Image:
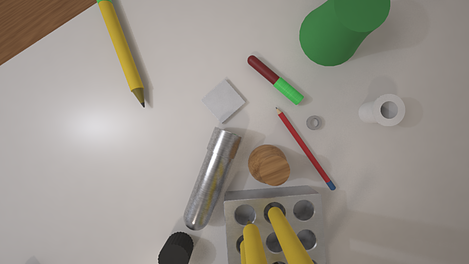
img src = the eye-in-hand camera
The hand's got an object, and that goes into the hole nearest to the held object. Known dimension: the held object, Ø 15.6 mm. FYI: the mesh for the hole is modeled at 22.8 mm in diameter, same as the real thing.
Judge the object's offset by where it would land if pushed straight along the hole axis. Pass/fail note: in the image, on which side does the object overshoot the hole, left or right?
Right

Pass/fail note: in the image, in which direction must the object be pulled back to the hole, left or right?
Left

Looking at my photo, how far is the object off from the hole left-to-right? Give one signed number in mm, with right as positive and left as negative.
+3.5 mm

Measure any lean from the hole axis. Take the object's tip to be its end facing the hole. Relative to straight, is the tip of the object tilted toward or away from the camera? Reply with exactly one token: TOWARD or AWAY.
TOWARD

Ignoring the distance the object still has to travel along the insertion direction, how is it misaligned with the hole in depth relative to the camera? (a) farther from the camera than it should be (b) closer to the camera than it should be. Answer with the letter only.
a
